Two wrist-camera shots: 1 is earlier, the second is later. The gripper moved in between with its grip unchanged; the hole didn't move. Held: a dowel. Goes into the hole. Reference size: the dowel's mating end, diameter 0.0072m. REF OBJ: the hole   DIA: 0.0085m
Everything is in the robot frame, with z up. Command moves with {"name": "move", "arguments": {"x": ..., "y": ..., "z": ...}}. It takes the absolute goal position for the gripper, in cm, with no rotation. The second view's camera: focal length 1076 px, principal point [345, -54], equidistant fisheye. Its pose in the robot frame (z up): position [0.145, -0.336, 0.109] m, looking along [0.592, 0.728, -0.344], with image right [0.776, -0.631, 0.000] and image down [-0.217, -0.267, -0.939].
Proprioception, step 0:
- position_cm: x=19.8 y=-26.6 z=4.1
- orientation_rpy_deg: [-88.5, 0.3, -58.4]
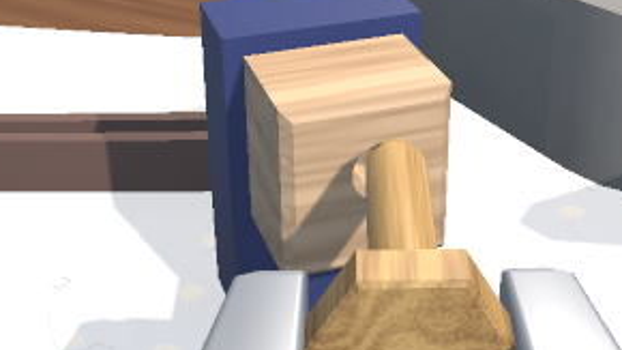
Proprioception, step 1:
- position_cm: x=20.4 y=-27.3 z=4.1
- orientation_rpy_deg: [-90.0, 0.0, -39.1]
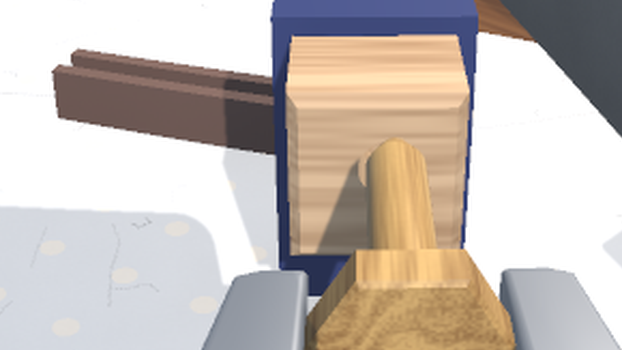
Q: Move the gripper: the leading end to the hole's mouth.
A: {"name": "move", "arguments": {"x": 20.6, "y": -27.1, "z": 3.6}}
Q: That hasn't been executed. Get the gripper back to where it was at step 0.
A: {"name": "move", "arguments": {"x": 19.8, "y": -26.6, "z": 4.1}}
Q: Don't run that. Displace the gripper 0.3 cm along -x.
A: {"name": "move", "arguments": {"x": 20.1, "y": -27.3, "z": 4.1}}
